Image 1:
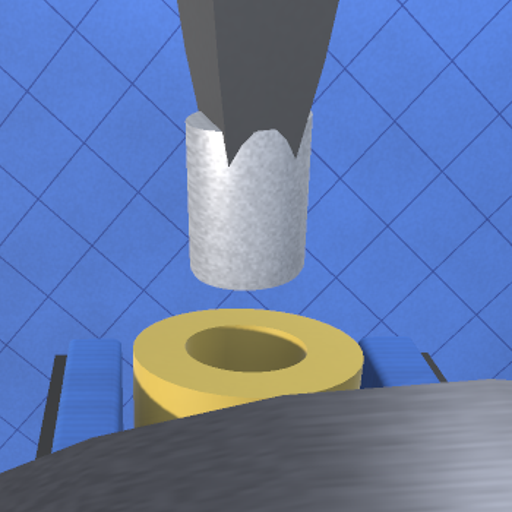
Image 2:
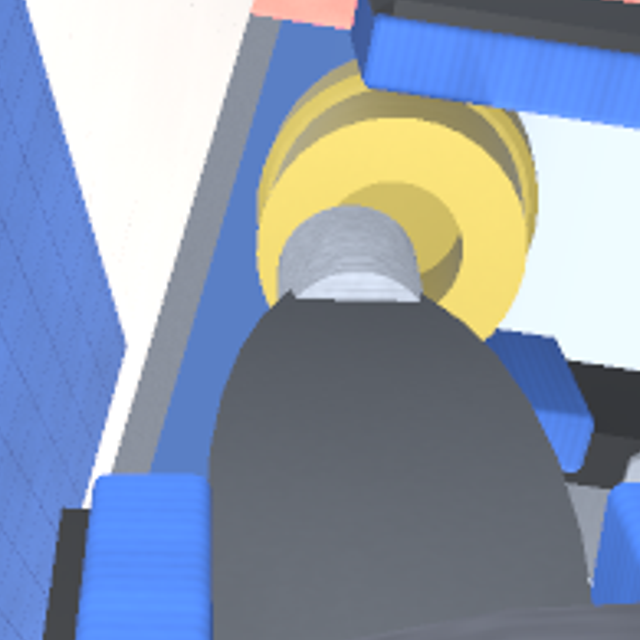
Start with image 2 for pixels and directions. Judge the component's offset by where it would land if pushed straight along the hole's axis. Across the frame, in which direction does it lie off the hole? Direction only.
left

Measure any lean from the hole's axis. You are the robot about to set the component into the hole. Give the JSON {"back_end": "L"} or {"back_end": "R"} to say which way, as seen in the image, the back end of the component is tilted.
{"back_end": "R"}

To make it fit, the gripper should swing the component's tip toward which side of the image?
Right

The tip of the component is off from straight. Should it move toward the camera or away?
away
